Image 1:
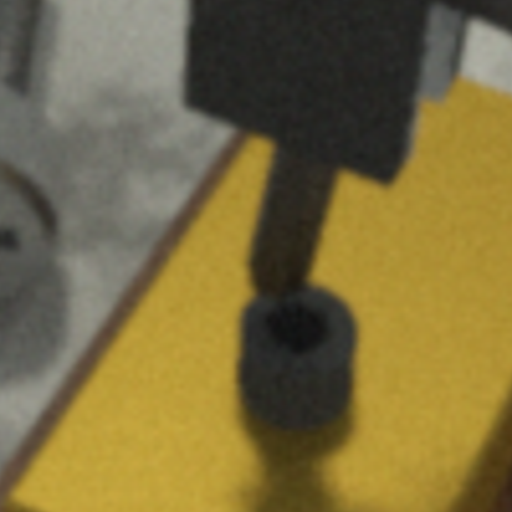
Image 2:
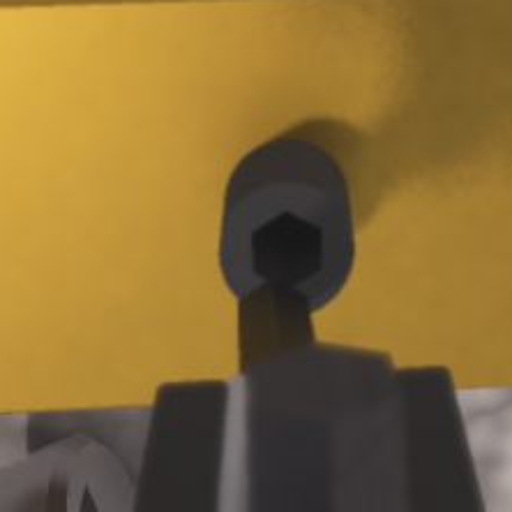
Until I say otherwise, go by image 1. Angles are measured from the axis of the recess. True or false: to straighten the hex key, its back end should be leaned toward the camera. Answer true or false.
false
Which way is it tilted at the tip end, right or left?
left
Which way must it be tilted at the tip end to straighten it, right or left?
right
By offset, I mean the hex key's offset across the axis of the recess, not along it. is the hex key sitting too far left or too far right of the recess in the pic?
too far left
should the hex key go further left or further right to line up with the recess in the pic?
further right
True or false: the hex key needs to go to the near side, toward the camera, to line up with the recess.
True
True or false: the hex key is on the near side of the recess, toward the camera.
False
